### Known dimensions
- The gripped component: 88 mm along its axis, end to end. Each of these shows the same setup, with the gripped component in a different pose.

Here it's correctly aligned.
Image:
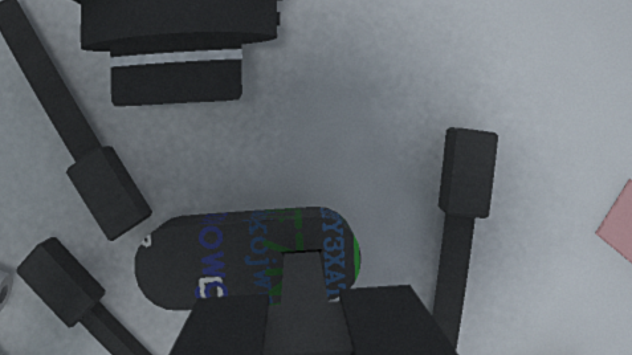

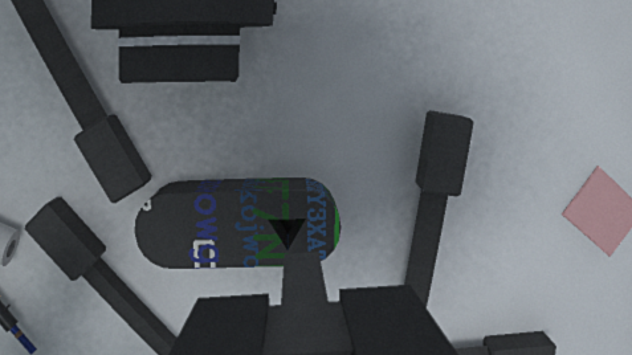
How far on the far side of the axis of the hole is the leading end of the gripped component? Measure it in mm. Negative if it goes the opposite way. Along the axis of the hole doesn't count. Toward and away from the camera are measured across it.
+4.3
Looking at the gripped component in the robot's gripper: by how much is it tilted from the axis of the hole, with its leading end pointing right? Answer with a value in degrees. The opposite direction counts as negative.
+0.2
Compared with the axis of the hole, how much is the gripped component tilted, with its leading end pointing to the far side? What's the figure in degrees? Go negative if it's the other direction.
+5.2

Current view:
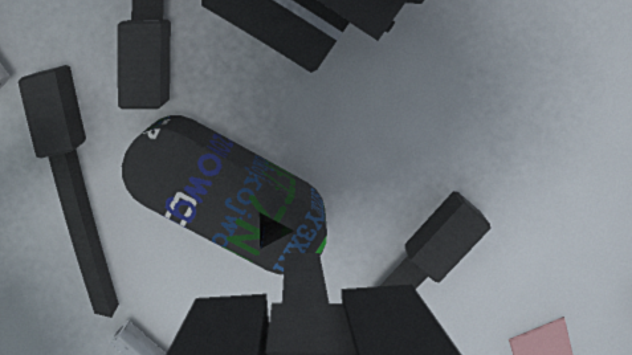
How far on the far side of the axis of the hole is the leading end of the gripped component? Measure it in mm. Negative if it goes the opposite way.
+4.8
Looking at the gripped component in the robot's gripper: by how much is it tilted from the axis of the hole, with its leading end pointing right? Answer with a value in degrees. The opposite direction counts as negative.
-0.2
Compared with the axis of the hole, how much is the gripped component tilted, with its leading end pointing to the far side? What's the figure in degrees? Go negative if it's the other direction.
+11.5

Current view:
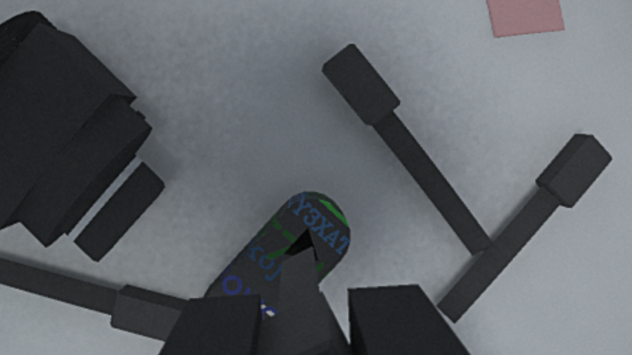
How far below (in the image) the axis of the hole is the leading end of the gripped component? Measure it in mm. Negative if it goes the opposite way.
-1.3
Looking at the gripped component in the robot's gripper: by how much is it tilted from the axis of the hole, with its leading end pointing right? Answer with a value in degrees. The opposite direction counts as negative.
0.0
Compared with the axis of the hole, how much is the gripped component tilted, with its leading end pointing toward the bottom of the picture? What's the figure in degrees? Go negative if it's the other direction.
0.0

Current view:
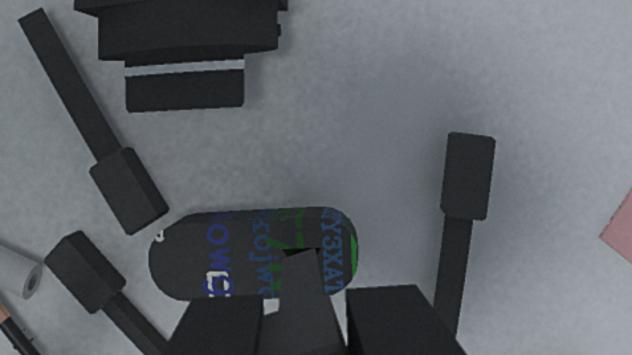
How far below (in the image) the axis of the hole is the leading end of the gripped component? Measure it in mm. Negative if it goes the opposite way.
-1.7
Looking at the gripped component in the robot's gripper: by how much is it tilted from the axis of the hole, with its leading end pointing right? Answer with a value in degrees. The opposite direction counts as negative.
-5.7
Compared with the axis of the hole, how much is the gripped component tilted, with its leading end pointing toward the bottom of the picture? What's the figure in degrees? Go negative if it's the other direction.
+0.6

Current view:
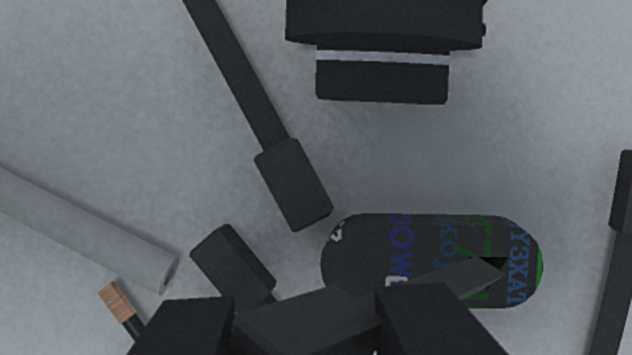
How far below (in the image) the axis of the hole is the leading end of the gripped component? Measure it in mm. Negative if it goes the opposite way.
-1.4
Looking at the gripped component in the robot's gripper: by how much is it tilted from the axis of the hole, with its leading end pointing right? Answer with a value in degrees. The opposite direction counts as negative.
+34.1
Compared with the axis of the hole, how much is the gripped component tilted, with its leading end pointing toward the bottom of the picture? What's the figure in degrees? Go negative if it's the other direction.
+0.1

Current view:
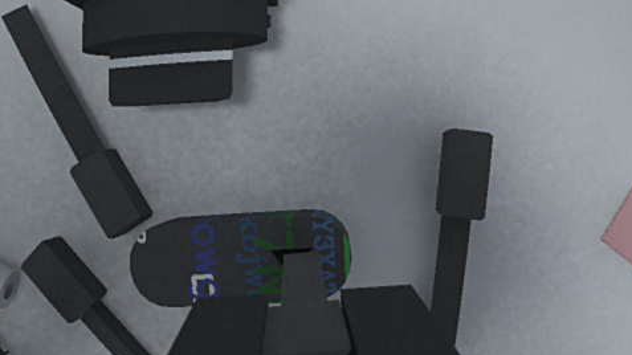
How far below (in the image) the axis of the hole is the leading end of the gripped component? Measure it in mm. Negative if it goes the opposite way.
+0.4
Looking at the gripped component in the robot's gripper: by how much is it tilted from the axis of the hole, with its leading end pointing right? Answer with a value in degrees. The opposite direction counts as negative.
-4.4
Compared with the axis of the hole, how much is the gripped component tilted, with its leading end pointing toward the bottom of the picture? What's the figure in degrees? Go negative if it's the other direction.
-3.4

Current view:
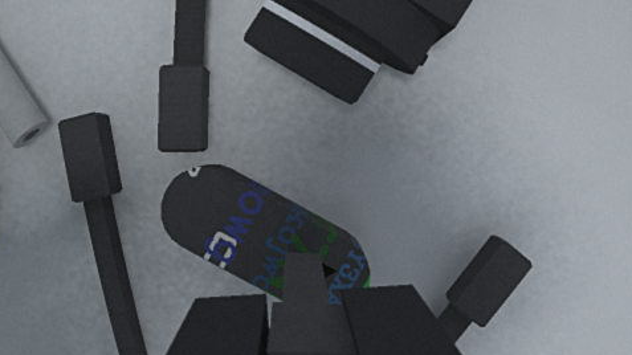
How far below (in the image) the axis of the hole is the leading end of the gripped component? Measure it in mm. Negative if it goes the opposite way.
-3.3
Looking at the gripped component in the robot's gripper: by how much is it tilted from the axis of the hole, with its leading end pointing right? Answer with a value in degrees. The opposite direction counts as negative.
-1.8
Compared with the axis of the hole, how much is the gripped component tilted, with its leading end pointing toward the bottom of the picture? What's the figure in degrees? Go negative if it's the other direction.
-1.8
